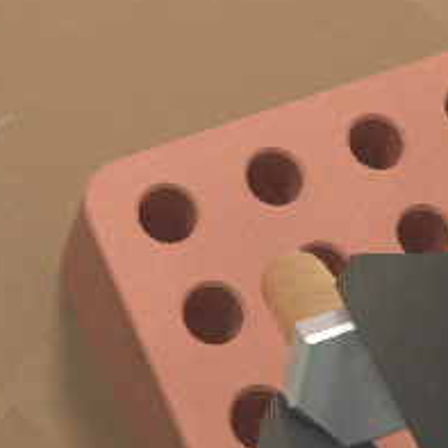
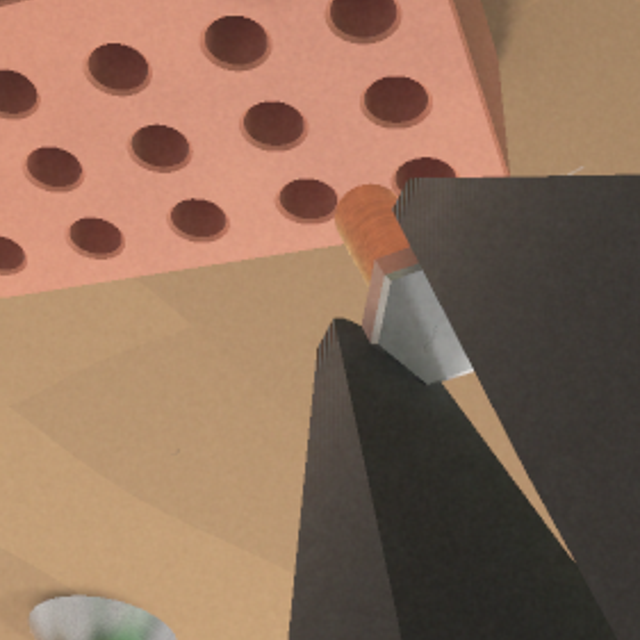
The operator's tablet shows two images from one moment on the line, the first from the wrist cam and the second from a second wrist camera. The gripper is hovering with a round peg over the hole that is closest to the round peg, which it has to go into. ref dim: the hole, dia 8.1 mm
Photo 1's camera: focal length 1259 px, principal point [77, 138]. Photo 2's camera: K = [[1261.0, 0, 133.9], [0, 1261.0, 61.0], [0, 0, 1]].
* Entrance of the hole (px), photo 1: [214, 313]
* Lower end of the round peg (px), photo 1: [294, 284]
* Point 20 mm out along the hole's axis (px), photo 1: [254, 264]
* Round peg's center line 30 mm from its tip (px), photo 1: [349, 369]
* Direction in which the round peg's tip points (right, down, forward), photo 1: [0.01, -0.14, 0.99]
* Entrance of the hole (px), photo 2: [396, 102]
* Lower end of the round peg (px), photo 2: [369, 217]
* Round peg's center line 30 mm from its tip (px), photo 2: [429, 305]
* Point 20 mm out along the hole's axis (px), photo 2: [397, 217]
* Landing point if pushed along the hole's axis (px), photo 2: [371, 79]
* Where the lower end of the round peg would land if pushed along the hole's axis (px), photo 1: [241, 340]

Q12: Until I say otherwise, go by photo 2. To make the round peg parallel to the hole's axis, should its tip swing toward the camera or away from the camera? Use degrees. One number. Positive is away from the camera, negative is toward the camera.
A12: -32

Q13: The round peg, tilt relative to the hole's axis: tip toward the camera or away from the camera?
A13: Away

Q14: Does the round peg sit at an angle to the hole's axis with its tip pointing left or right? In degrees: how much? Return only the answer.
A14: Left, 11°

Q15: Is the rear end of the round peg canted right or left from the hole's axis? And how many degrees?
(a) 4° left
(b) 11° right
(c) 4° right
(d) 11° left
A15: b

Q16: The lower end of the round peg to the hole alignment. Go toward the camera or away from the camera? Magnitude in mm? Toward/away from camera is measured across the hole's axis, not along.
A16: Away, 3.8 mm

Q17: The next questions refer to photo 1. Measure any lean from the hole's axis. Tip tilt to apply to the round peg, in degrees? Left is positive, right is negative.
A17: +7°

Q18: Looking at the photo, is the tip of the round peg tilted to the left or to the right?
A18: To the right.

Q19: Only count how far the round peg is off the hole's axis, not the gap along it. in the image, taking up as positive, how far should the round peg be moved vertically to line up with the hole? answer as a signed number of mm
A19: +3.5 mm
